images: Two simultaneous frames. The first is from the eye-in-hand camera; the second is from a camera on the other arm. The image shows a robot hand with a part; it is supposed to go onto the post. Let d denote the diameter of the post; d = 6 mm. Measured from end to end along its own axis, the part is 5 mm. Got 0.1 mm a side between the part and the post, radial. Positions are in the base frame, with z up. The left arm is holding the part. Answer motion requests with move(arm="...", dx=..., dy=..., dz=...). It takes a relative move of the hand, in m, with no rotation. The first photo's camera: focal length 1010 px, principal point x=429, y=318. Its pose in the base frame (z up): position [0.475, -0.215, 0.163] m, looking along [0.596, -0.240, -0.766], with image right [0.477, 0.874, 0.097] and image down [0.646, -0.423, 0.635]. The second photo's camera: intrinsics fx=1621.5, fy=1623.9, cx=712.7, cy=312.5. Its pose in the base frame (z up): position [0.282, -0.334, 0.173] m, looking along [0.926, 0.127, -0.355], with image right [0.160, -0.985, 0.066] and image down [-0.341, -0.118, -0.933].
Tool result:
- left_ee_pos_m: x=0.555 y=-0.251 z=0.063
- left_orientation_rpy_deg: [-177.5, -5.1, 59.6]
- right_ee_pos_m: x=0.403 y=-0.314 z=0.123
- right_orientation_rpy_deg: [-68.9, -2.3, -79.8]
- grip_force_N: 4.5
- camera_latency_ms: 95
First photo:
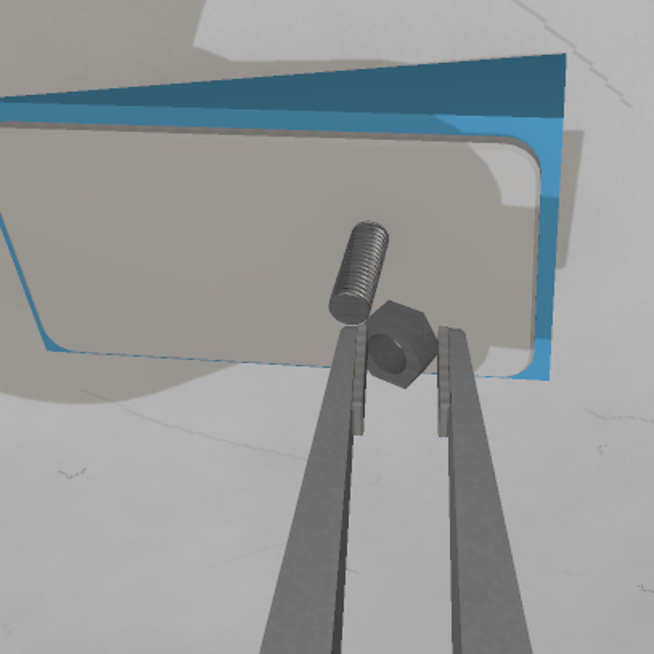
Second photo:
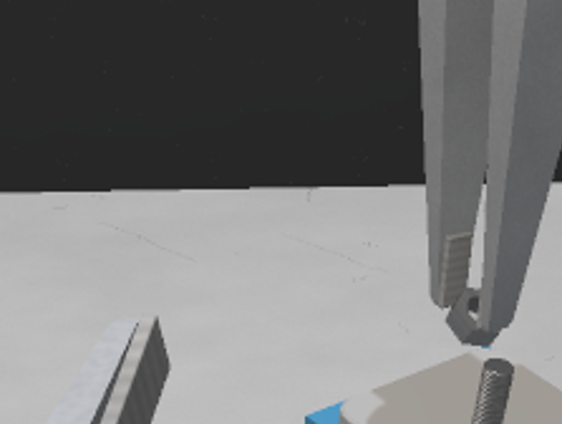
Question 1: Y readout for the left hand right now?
-0.251 m
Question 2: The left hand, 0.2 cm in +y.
move(arm="left", dx=0.000, dy=0.002, dz=0.000)
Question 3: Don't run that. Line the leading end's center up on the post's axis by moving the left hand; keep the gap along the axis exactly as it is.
move(arm="left", dx=-0.004, dy=-0.008, dz=-0.002)
